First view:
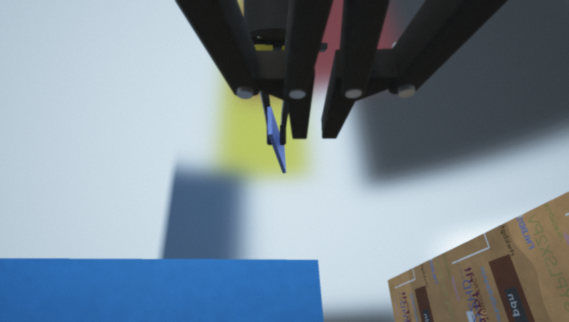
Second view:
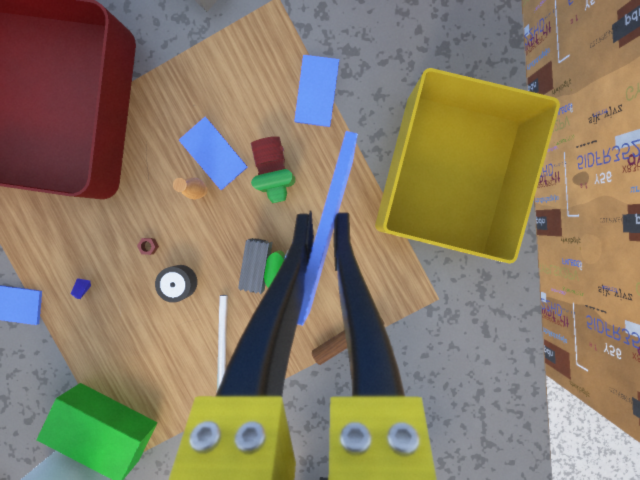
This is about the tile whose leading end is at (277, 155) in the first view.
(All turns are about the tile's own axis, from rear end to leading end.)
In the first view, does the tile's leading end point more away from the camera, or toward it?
Toward
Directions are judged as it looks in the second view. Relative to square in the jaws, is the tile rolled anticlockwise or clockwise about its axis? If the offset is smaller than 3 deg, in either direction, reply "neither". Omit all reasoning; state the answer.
Clockwise
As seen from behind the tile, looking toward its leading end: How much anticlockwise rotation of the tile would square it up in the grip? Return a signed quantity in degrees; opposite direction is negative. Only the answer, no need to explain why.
17
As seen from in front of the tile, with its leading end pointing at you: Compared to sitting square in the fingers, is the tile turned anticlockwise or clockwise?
Anticlockwise
